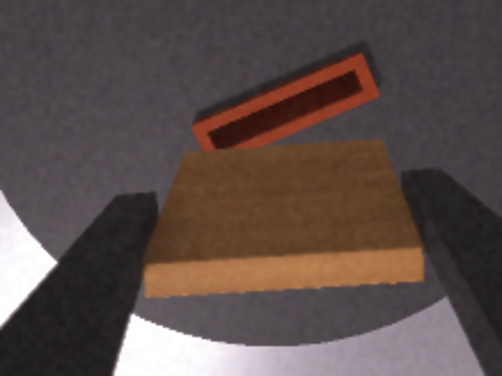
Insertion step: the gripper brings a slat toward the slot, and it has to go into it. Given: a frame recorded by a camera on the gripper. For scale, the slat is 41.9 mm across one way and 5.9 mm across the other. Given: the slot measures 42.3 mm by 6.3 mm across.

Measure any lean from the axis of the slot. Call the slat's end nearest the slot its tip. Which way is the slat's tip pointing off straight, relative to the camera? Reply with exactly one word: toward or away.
away
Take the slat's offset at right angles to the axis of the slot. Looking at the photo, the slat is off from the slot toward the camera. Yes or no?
Yes
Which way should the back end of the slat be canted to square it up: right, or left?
It should be canted right.
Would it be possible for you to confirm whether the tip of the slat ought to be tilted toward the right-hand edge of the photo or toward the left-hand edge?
It ought to be tilted toward the left-hand edge.
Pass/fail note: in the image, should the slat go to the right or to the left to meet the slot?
To the right
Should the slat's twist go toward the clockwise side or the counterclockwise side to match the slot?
counterclockwise
